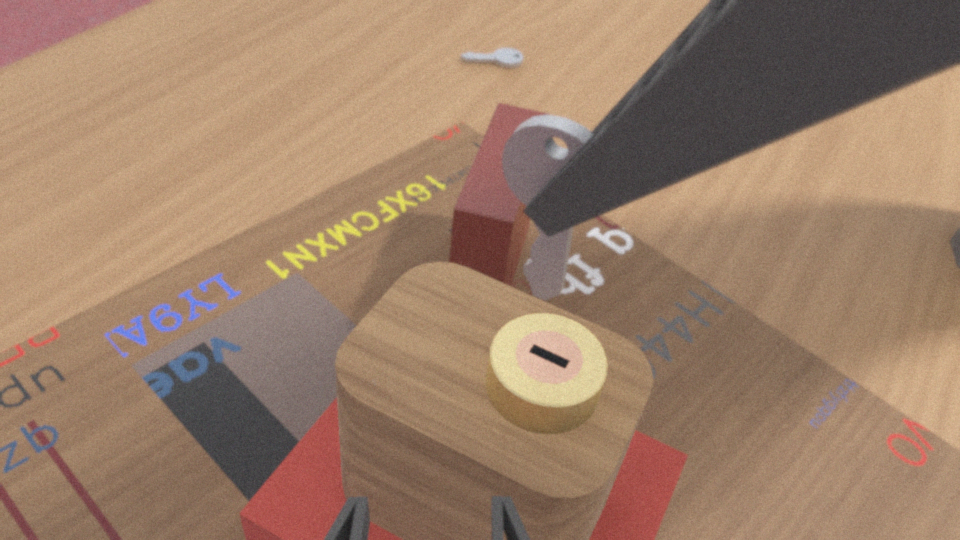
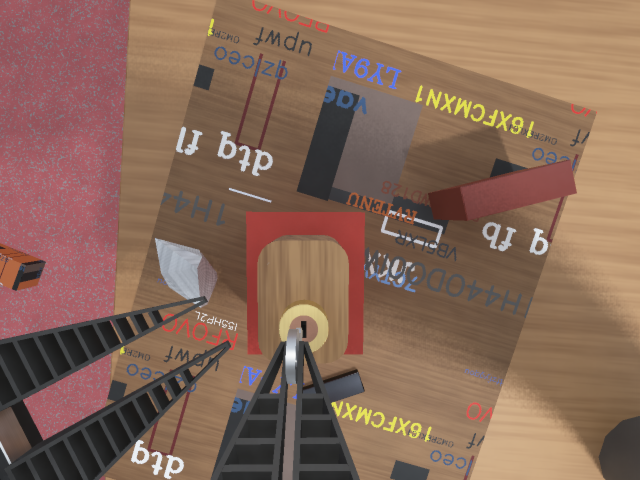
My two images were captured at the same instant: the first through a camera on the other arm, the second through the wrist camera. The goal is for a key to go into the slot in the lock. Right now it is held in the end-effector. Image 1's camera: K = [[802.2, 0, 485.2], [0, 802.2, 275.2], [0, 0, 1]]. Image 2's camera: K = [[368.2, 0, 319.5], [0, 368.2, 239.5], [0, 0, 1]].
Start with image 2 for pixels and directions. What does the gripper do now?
Tilt the key's rear end 3° right and 3° farther from the camera, pivoting on its tip. Shift the key 2 mm right and 4 mm farther from the camera. Then guide it straight in.
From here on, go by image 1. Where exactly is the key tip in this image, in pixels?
(541,294)
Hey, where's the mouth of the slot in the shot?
(549,356)
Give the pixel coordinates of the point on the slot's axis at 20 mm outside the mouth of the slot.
(565,288)
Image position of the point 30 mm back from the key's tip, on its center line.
(556,168)
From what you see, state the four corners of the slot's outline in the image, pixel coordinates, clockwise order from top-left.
(533,344), (570,360), (565,369), (528,352)
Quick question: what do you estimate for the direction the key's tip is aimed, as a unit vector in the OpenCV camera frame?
[-0.03, 0.69, 0.72]
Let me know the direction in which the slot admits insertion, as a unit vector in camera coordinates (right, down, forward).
[-0.10, 0.70, 0.71]
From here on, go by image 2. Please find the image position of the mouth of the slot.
(303,329)
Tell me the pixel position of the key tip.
(299,332)
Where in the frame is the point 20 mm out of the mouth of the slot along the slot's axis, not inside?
(302,344)
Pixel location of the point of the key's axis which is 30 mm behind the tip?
(293,356)
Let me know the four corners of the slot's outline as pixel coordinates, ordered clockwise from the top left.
(301,321), (306,321), (306,337), (301,337)
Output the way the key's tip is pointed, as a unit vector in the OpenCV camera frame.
[0.03, -0.02, 1.00]
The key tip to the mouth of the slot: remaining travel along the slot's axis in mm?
17 mm
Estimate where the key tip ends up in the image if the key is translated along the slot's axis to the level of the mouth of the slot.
(301,321)
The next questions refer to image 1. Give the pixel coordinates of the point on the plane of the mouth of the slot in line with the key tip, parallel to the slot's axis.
(529,351)
